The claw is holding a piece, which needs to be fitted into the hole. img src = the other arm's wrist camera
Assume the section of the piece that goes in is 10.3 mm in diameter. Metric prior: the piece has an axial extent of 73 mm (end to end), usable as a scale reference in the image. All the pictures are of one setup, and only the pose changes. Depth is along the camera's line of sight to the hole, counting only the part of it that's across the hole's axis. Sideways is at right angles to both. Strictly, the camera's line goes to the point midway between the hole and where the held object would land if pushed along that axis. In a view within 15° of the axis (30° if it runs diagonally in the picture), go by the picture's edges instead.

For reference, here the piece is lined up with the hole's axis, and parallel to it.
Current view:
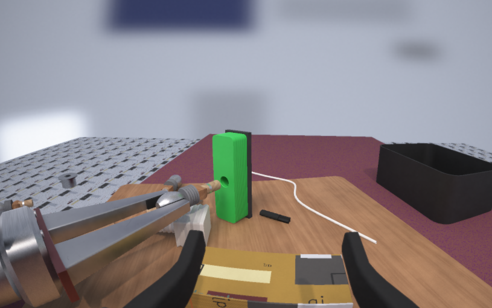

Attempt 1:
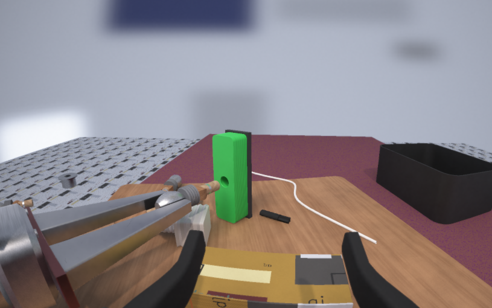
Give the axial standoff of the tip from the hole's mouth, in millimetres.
16.4 mm
